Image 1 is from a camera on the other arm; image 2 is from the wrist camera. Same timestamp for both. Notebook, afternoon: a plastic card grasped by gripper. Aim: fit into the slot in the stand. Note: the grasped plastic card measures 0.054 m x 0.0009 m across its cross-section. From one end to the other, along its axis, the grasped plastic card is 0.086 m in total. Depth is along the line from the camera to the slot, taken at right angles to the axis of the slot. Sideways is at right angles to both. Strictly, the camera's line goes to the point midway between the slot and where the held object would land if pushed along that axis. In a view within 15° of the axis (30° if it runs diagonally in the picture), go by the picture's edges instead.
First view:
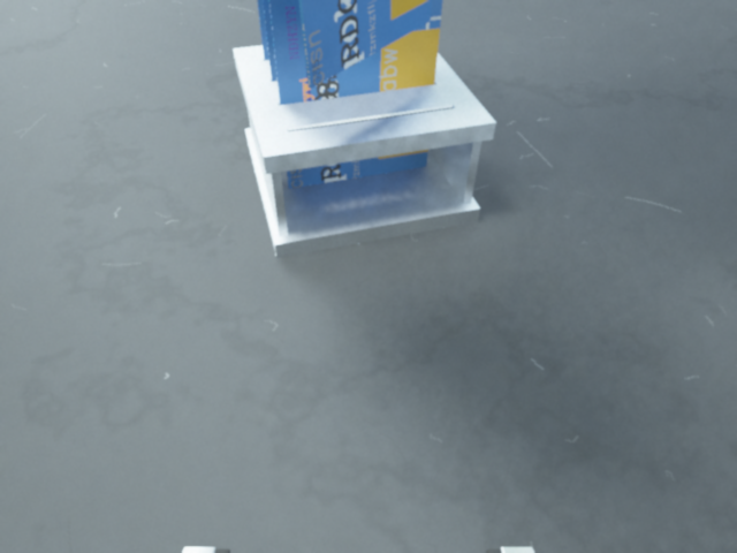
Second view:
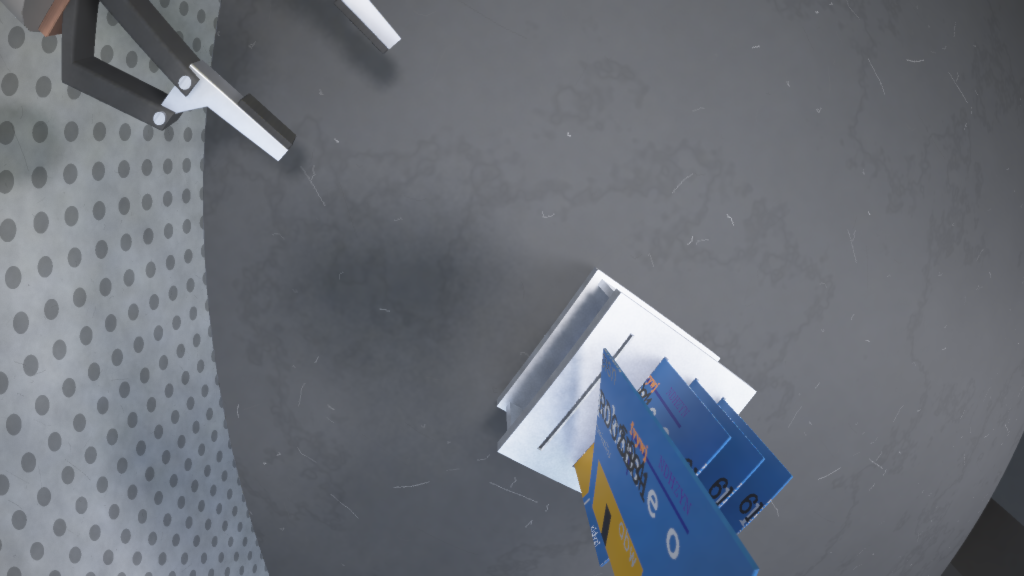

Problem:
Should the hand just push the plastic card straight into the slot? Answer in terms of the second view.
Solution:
Not yet. Turn the plastic card 33.7° clockwise, as seen from its back end. Then slide it straight in.
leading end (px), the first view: [374, 52]
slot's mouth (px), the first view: [372, 118]
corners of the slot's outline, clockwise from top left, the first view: [291, 128], [448, 106], [450, 108], [292, 130]
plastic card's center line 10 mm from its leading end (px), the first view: [373, 18]
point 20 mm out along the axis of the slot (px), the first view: [373, 57]
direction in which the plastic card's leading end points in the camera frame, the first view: [0.04, 0.70, 0.71]
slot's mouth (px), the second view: [584, 395]
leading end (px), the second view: [597, 427]
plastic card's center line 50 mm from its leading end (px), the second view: [646, 537]
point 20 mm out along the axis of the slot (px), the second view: [596, 425]
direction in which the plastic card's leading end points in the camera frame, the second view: [-0.03, -0.22, 0.98]
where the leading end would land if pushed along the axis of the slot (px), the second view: [584, 395]
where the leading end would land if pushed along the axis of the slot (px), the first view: [372, 117]
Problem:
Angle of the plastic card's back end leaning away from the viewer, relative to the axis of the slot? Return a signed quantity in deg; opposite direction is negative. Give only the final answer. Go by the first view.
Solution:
-0.7
